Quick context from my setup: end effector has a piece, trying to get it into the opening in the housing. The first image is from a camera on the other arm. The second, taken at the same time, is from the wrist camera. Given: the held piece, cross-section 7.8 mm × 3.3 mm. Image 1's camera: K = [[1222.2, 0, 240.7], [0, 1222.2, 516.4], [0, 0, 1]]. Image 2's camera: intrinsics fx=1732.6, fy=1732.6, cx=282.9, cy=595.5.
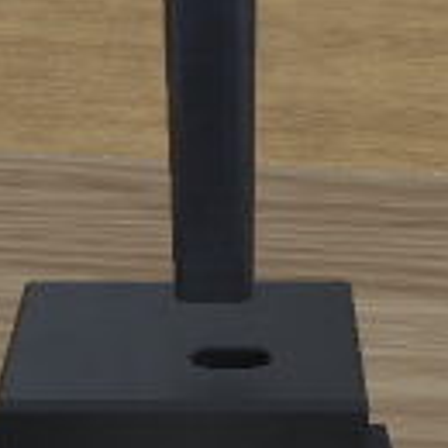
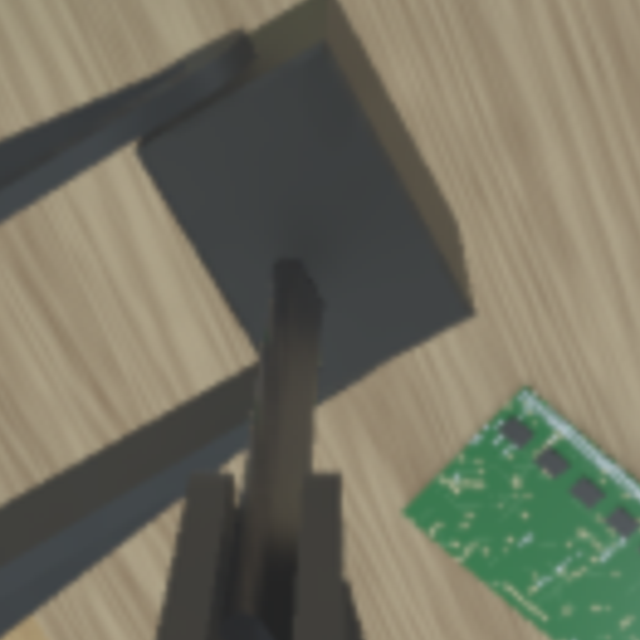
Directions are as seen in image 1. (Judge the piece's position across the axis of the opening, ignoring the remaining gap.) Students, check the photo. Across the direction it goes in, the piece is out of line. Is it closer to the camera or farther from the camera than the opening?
Farther

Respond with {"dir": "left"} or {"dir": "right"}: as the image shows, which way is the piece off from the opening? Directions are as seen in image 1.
{"dir": "left"}

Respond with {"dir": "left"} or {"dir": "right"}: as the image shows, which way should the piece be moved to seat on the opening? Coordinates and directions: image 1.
{"dir": "right"}

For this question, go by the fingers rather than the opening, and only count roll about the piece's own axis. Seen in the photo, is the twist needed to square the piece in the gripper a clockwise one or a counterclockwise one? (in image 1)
It's a clockwise twist.
